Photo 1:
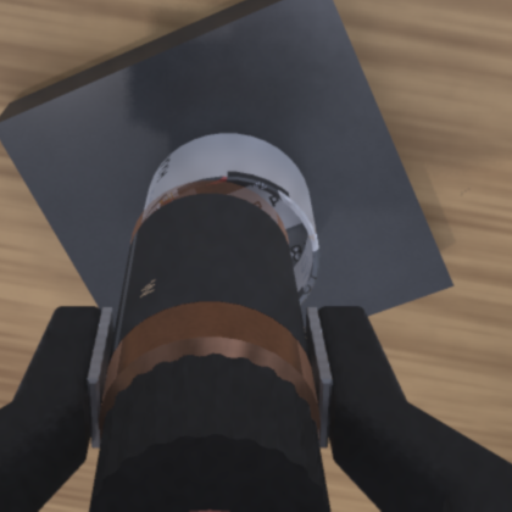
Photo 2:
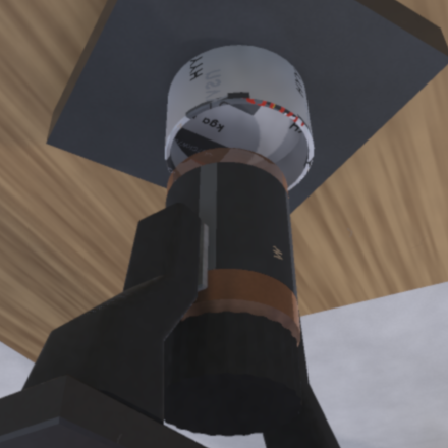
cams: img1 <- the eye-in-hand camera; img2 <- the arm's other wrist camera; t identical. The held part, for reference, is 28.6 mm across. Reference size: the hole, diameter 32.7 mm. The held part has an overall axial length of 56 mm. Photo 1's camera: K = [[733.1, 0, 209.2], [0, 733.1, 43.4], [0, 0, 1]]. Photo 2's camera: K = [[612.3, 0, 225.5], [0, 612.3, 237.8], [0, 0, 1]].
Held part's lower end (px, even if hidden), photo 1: (209,244)
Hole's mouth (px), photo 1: (227,260)
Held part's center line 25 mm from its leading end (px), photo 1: (209,338)
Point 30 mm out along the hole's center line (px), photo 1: (224,376)
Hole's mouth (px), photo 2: (239,158)
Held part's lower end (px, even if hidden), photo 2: (227,186)
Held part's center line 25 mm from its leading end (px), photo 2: (227,270)
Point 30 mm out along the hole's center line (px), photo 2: (243,261)
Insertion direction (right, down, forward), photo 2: [-0.02, -0.79, 0.61]
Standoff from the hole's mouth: 0.0036 m
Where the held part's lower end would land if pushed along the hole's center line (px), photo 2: (227,175)
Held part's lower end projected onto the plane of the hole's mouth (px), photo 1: (210,233)
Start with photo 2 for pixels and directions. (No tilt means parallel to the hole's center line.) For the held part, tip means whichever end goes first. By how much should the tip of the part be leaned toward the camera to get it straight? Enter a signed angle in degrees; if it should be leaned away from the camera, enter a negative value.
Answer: 1.9°
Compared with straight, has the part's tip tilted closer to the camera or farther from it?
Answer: Farther from the camera.
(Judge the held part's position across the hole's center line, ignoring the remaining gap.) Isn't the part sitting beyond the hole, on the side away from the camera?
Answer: Yes
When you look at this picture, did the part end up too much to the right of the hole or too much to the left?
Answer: left
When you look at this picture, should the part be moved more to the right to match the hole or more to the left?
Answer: right
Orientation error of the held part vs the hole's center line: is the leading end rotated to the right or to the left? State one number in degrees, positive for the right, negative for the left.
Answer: 1.0
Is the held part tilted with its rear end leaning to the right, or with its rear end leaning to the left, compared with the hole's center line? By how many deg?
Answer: Left, 1.0°
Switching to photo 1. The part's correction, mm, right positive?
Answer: 3.4 mm
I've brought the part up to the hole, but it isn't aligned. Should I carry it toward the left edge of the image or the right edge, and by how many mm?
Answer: The right edge, 3.4 mm
